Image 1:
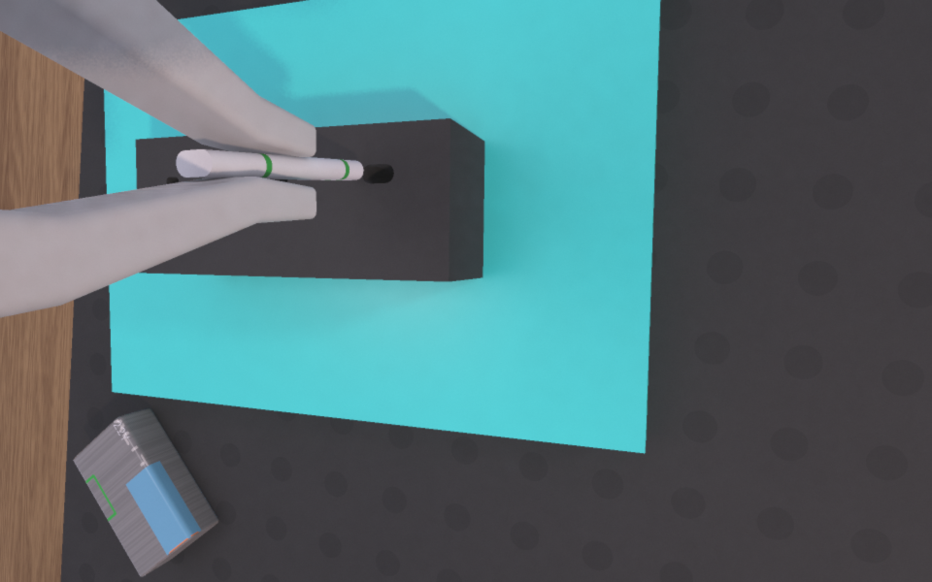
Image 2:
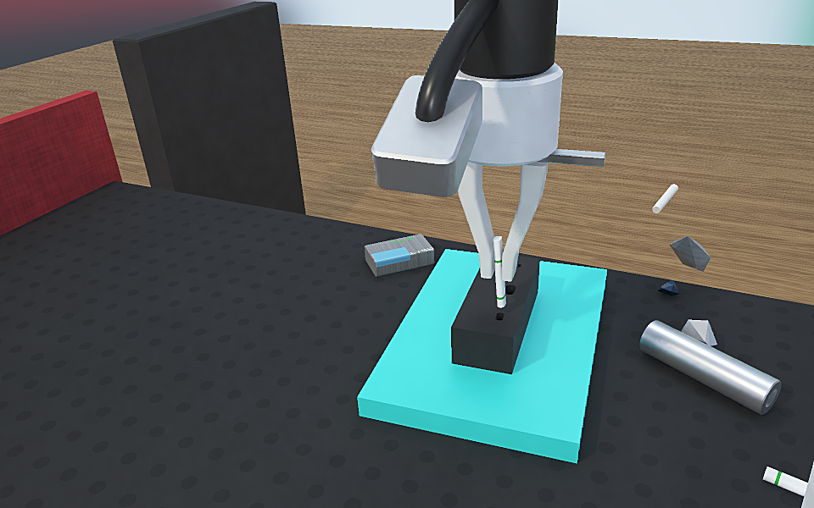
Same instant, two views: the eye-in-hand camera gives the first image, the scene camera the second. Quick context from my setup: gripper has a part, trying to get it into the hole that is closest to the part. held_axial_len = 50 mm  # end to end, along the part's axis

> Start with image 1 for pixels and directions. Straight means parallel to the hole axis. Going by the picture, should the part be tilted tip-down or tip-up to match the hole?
tip-down

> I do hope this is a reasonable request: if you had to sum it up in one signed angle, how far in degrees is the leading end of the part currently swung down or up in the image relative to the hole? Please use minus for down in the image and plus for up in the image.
+8°

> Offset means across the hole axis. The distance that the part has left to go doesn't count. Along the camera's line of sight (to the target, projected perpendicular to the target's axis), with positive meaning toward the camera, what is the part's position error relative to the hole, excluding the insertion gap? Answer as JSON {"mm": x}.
{"mm": -5.2}

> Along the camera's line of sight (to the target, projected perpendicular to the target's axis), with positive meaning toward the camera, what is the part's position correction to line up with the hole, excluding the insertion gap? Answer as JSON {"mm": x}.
{"mm": 5.2}

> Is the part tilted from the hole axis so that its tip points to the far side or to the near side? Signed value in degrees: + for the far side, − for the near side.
-4
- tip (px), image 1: (348, 170)
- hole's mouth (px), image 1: (377, 173)
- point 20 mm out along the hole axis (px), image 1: (340, 162)
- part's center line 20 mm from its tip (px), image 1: (298, 168)
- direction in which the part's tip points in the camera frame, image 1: [0.41, -0.16, 0.90]
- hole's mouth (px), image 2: (499, 316)
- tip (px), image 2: (501, 304)
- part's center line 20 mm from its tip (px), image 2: (500, 278)
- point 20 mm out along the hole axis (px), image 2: (500, 292)
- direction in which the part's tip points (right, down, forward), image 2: [0.11, 0.92, 0.37]
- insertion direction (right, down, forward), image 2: [0.05, 0.87, 0.49]
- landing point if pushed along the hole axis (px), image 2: (501, 312)
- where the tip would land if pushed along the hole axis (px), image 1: (360, 174)

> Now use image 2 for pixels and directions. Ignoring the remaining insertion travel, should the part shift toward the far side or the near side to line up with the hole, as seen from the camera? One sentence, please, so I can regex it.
It should shift toward the near side.
